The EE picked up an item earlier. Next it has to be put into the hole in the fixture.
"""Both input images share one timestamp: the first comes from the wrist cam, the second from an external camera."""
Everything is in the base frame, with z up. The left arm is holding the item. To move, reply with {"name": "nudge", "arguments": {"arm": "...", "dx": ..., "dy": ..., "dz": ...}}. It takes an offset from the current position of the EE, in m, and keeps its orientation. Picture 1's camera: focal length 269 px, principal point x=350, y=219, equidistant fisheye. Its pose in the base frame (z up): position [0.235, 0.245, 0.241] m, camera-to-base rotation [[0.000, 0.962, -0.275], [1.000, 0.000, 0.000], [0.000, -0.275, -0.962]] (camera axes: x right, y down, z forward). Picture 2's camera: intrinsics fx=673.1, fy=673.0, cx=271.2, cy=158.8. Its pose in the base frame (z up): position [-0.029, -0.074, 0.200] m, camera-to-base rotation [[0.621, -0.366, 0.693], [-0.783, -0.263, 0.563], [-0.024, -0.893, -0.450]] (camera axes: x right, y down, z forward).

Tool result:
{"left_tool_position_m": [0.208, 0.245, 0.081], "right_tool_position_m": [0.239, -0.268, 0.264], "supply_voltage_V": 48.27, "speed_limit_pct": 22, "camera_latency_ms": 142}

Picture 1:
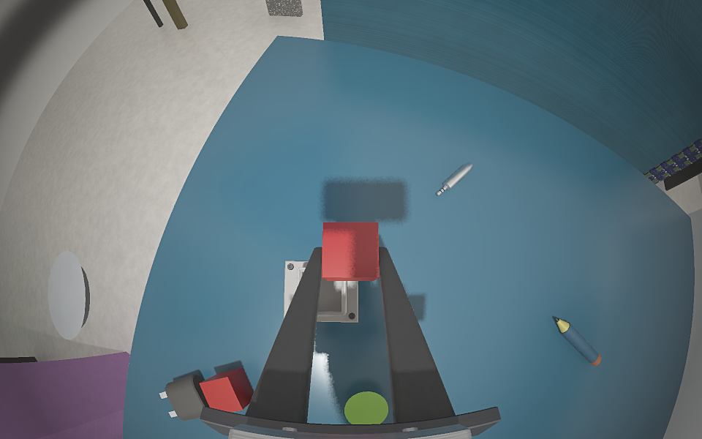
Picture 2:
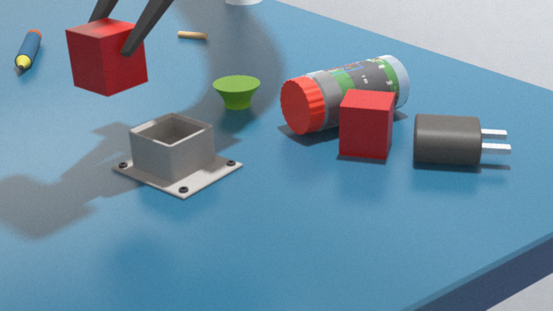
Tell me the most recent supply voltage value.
48.27 V
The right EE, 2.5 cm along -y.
{"name": "nudge", "arguments": {"arm": "right", "dx": 0.000, "dy": -0.025, "dz": 0.000}}
